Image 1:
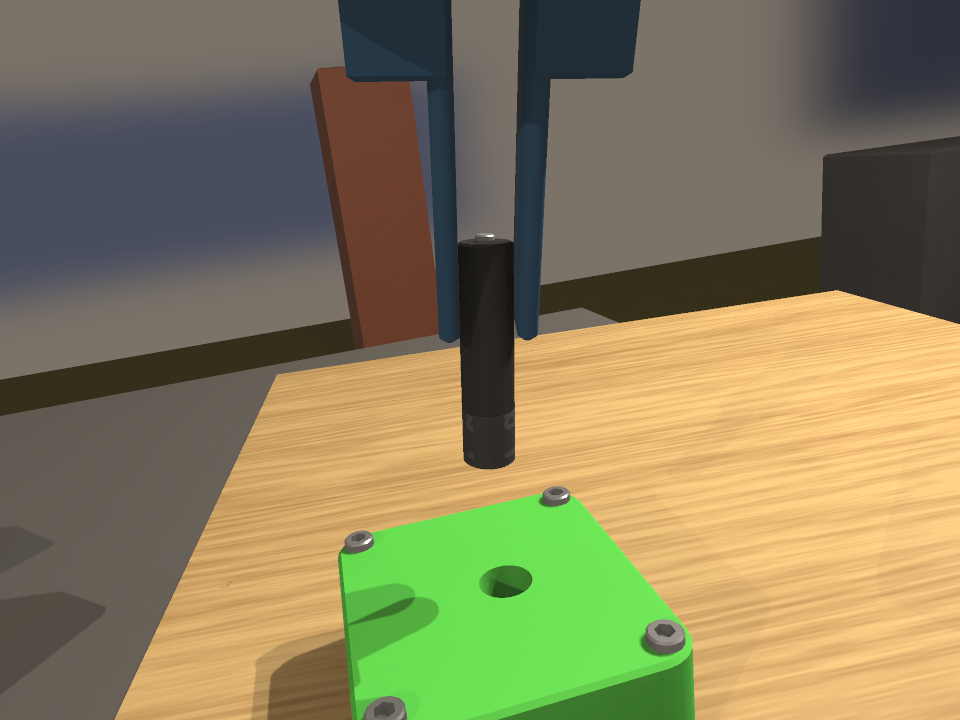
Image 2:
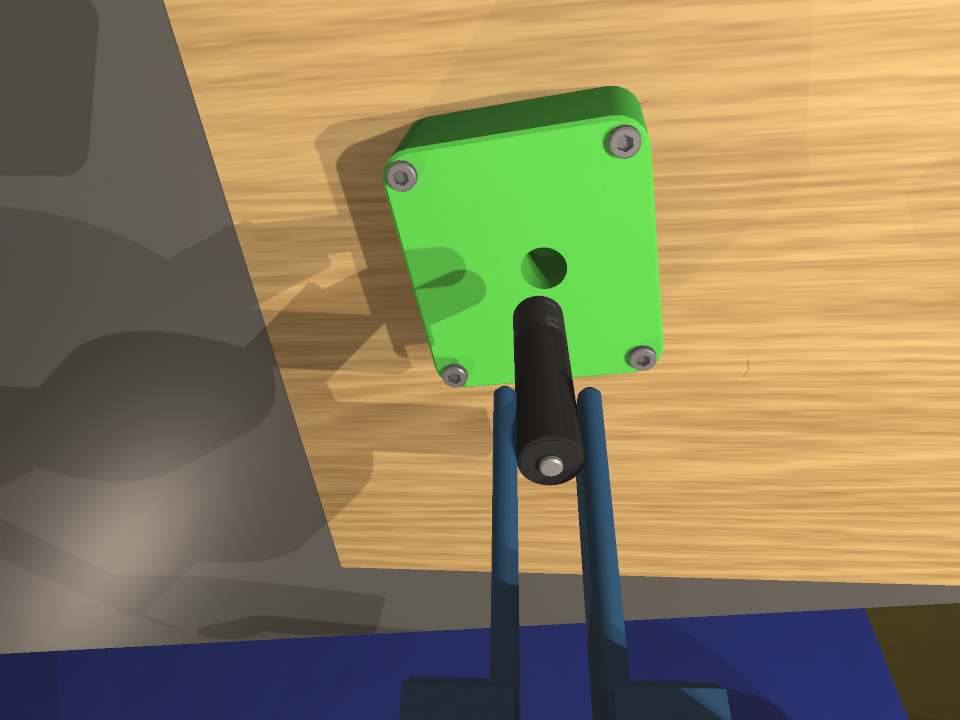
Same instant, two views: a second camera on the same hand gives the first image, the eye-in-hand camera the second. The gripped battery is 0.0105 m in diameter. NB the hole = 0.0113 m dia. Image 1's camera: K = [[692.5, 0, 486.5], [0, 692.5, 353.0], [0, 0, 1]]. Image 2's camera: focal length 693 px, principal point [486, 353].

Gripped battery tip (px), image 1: [489, 459]
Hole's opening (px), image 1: [505, 581]
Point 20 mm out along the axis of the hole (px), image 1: [495, 495]
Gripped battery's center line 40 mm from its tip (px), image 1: [485, 262]
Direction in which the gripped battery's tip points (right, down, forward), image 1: [0.02, 0.96, 0.28]
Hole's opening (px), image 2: [543, 268]
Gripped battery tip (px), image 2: [537, 316]
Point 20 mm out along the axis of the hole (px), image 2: [540, 310]
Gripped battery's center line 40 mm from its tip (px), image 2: [549, 446]
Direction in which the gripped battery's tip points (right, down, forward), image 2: [0.01, -0.57, 0.82]
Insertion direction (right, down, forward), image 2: [0.11, -0.56, 0.82]
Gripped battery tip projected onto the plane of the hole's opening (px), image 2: [543, 258]
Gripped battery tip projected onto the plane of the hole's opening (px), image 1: [503, 573]

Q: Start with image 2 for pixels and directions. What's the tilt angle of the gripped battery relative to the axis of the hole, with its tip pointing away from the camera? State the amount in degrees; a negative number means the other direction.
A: 0

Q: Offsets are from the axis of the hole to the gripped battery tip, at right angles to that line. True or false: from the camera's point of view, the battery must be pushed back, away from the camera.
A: True

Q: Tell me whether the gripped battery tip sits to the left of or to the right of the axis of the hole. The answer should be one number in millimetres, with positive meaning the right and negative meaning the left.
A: -0.3

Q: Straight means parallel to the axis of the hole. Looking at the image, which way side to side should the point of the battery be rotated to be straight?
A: Right

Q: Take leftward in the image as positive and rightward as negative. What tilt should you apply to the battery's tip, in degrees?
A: -5°

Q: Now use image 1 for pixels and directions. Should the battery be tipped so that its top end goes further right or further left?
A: left

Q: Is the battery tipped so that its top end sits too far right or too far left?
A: right
